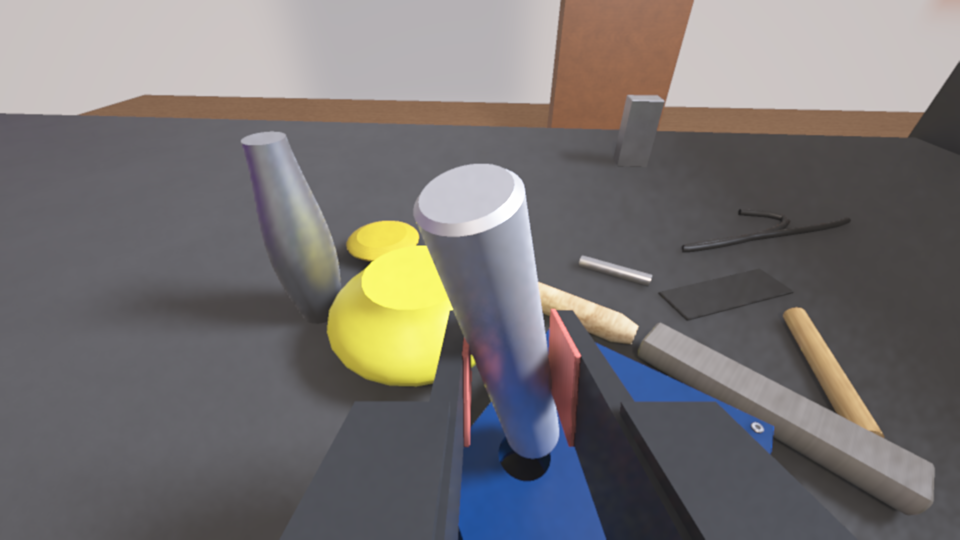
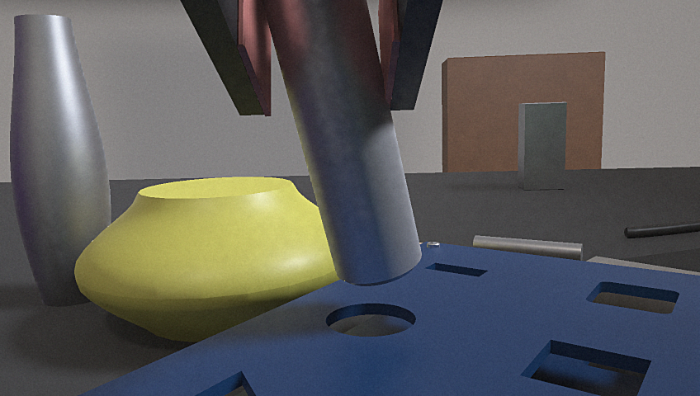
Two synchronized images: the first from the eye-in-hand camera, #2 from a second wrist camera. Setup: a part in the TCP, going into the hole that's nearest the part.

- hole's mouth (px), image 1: (524, 454)
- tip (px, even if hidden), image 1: (532, 431)
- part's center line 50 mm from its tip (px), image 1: (512, 357)
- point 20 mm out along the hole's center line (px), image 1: (528, 423)
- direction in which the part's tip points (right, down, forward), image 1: [0.20, 0.68, 0.71]
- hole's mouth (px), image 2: (370, 318)
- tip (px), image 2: (379, 267)
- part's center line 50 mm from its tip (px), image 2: (320, 25)
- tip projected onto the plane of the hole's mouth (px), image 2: (381, 313)
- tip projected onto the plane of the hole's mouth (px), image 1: (530, 446)

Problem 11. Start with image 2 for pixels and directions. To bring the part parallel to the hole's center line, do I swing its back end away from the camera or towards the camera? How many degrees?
away, 9.4 deg

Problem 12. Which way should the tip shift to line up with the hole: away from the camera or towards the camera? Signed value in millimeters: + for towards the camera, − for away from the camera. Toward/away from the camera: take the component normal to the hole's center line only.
2.9

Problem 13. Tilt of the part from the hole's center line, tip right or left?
right
